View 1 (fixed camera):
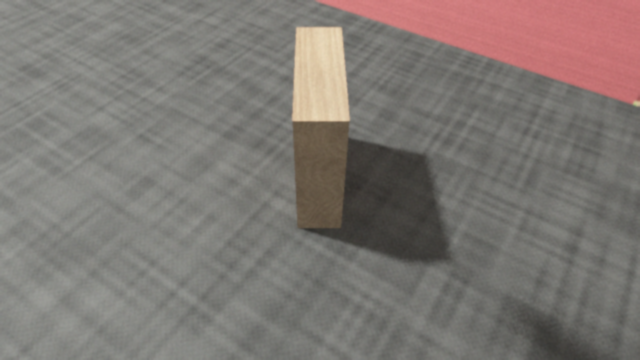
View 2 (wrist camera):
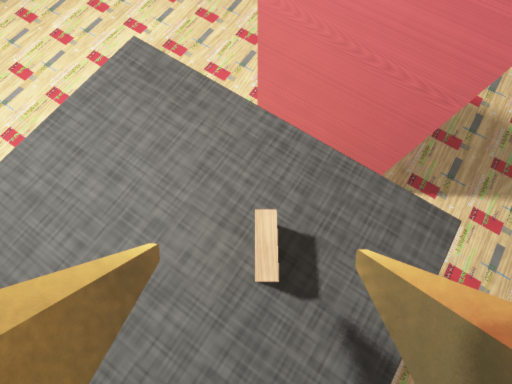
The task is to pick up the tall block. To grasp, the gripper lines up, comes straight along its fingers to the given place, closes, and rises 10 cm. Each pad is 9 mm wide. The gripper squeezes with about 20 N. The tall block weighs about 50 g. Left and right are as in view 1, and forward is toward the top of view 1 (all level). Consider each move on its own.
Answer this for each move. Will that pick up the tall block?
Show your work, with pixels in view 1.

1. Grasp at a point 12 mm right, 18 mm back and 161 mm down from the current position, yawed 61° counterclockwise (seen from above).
Open fingertips: (265, 303) and (374, 151)
Their height above the table: 16 mm
Way in: clear.
The fingers overlap it by 14 mm from their tips.
They only catch its edge, so the first finger pushes it aside.
Answer: No.

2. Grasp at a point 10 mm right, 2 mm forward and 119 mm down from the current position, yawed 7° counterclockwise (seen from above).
Open fingertips: (201, 116) and (440, 103)
Their height above the table: 58 mm
Way in: clear.
The fingers overlap it by 10 mm from their tips.
Width at the pads: 20 mm
Once gripped, the pads press on it head-on.
Weight: about 50 g
Center of mass: (319, 129)
The pads can hold that.
Answer: Yes.

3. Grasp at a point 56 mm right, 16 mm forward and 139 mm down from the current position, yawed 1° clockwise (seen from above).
Open fingertips: (323, 121) and (532, 128)
Their height above the table: 39 mm
Way in: a finger hits the tall block at (322, 101).
Answer: No.
